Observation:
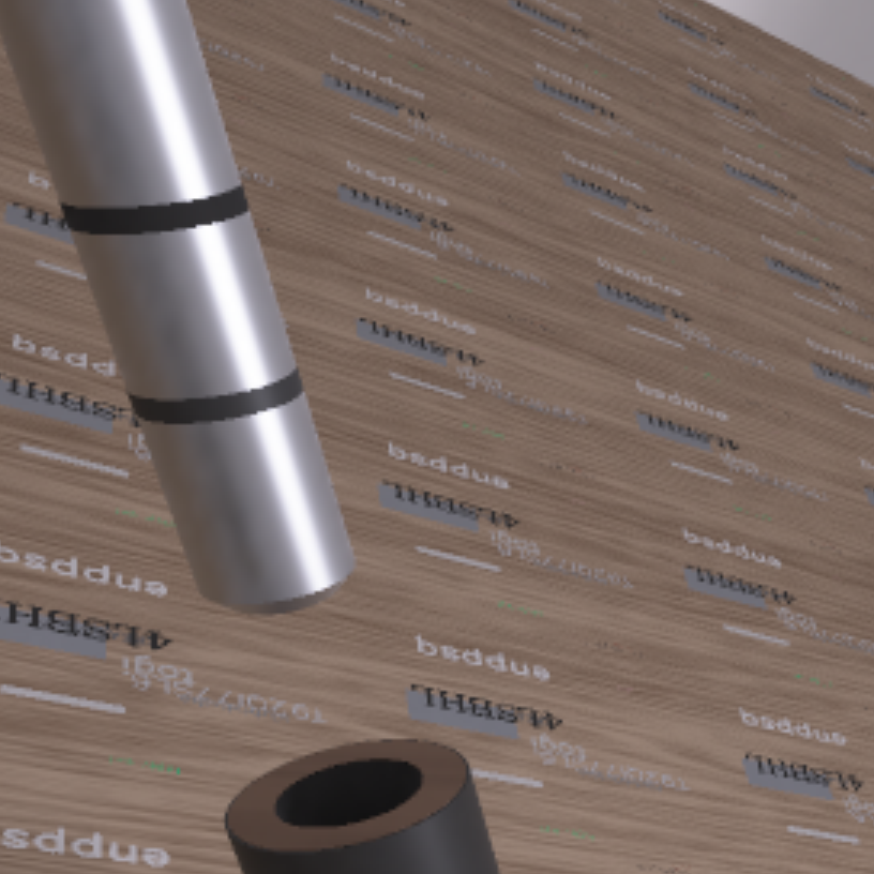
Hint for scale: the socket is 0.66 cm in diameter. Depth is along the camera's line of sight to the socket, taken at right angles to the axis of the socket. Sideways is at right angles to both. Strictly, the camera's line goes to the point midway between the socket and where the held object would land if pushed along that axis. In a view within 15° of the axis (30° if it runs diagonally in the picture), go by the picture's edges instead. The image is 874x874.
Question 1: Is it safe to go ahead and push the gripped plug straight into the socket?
Yes. It's lined up and straight, so push it straight in.
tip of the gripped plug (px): (284, 594)
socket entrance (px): (349, 793)
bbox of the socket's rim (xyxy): [274, 759, 423, 828]
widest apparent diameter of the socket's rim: 153 px
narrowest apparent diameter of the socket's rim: 61 px
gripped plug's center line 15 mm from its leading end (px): (172, 254)
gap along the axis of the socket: 10.4 mm
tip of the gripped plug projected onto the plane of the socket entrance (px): (349, 793)
